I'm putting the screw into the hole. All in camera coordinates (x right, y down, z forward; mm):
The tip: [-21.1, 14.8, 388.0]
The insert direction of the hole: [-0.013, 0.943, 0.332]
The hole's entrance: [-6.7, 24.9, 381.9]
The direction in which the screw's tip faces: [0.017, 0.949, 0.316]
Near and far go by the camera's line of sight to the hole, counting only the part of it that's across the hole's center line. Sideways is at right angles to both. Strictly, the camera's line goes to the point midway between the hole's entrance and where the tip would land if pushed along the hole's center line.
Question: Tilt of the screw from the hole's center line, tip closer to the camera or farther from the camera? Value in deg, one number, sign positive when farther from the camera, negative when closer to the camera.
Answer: -1
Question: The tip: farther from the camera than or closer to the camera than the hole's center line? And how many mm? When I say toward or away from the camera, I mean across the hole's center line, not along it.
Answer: Farther, 9.5 mm
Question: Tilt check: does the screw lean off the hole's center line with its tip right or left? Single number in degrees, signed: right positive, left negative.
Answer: 2
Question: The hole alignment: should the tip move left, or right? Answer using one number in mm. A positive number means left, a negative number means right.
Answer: -14.1
